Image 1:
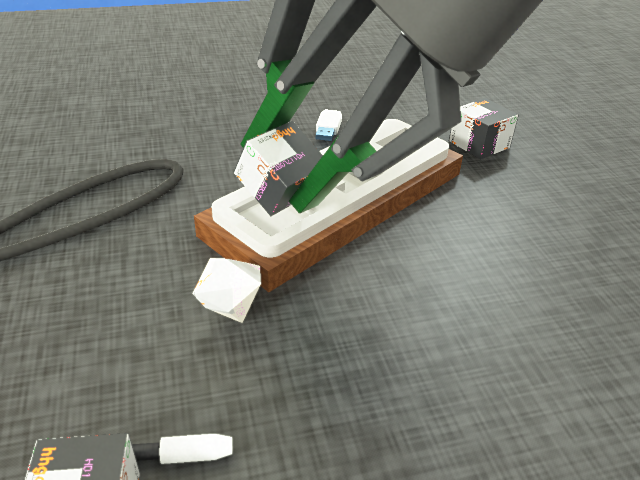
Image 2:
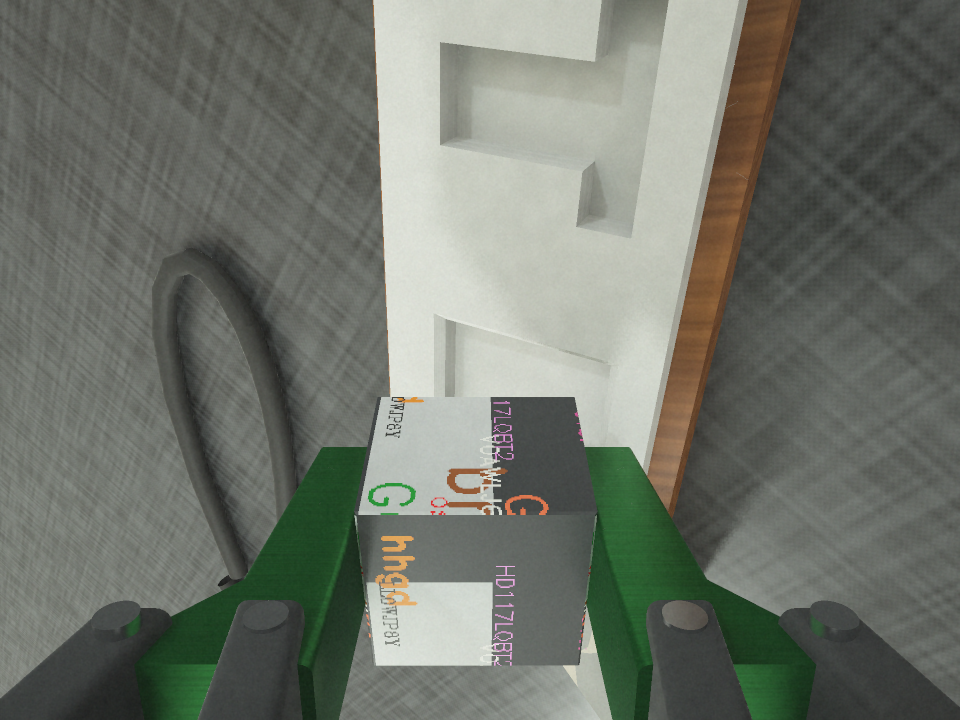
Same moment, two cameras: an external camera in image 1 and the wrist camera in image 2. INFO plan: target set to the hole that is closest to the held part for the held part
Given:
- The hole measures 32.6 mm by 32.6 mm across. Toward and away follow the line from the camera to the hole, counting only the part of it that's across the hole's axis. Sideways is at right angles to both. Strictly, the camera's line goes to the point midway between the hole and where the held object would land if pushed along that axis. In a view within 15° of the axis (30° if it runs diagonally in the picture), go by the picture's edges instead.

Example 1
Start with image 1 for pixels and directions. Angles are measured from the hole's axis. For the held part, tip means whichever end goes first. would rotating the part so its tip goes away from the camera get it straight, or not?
no
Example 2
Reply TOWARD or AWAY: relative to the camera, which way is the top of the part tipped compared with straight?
TOWARD
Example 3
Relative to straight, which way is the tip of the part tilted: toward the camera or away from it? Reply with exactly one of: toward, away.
away
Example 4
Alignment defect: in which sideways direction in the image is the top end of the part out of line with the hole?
Right
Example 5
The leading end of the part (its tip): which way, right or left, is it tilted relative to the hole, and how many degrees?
Left, 18.1°
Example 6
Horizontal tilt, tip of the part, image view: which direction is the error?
Left
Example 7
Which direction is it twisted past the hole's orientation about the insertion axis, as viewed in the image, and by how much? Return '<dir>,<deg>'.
counterclockwise,2.1
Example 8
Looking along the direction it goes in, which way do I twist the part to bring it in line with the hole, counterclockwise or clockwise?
Twist it 2.1° clockwise.
